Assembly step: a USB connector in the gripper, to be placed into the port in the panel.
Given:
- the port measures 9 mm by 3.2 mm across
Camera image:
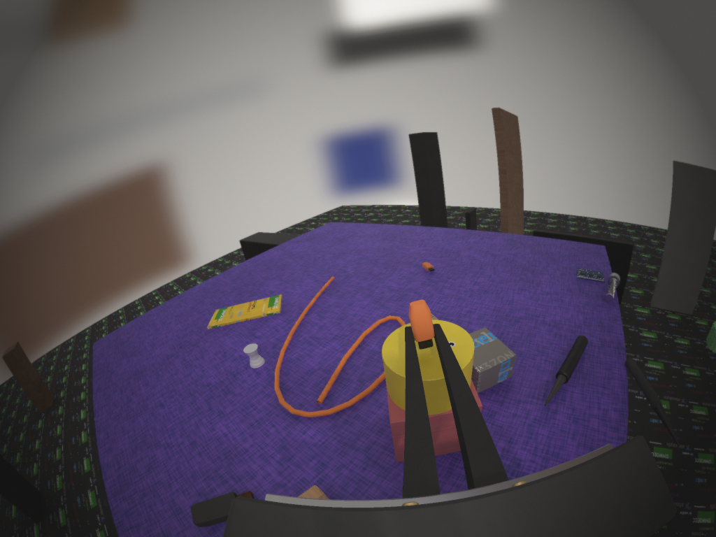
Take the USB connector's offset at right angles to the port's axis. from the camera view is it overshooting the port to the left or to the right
to the left
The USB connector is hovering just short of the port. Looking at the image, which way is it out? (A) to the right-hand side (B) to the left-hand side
B
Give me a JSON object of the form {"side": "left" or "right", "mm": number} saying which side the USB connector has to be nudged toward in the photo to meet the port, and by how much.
{"side": "right", "mm": 12}
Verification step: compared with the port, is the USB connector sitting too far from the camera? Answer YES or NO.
NO
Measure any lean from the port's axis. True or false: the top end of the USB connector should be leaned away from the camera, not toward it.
False
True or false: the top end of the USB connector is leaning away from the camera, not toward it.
True
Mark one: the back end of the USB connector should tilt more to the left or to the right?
right
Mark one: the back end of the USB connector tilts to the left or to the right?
left
